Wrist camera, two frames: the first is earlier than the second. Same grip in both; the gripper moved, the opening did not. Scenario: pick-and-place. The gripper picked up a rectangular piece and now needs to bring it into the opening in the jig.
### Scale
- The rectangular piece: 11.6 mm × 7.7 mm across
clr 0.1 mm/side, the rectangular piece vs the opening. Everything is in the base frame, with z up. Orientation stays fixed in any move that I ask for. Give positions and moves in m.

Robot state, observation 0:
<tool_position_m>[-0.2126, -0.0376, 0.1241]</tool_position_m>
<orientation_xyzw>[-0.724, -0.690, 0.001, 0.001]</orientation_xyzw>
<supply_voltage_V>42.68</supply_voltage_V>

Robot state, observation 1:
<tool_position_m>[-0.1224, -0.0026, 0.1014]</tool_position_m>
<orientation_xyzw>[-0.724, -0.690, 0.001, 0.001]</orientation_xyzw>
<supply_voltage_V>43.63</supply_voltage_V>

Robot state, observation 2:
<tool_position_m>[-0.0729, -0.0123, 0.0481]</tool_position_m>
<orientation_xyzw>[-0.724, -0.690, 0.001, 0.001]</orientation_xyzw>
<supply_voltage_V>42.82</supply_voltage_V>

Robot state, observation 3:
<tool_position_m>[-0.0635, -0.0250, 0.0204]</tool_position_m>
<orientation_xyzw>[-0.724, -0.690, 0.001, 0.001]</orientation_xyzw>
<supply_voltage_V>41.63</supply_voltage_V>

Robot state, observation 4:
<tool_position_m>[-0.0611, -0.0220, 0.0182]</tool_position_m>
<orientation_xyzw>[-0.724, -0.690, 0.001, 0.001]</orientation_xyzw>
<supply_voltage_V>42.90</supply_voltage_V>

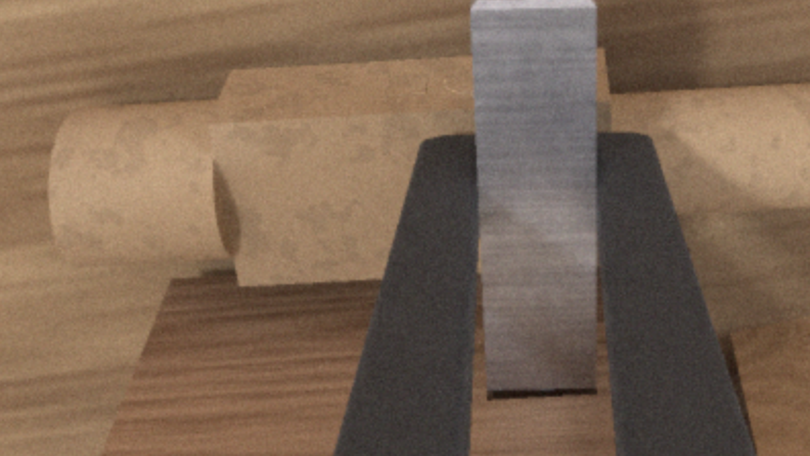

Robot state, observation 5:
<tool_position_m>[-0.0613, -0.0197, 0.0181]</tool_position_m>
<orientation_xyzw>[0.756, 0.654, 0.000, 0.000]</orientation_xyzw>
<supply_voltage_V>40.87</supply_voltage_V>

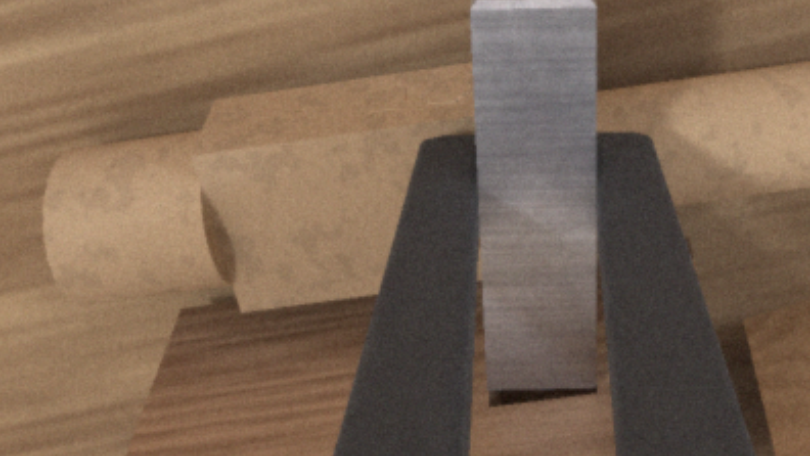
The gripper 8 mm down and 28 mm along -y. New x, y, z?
[-0.0613, -0.0477, 0.0101]

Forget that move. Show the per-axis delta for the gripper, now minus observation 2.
[0.0116, -0.0074, -0.0300]

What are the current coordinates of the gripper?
[-0.0613, -0.0197, 0.0181]
